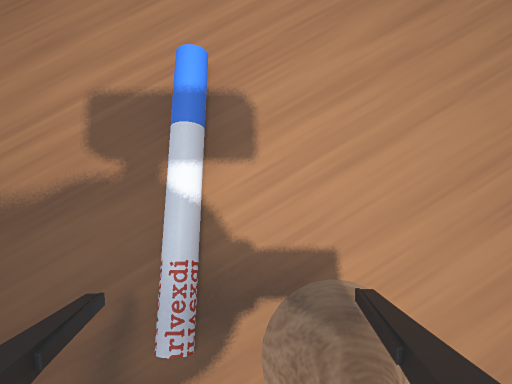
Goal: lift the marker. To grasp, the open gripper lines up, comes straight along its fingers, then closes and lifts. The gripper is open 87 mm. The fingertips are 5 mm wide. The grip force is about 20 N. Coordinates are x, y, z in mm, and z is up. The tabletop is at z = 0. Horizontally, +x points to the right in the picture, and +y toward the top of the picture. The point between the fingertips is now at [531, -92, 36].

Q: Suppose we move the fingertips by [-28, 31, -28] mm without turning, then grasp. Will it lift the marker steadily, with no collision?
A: Yes.

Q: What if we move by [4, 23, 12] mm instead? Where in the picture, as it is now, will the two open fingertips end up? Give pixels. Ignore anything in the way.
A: [109, 227] and [374, 223]

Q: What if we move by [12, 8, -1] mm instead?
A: [141, 273] and [384, 269]

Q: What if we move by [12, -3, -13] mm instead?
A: [151, 302] and [377, 298]
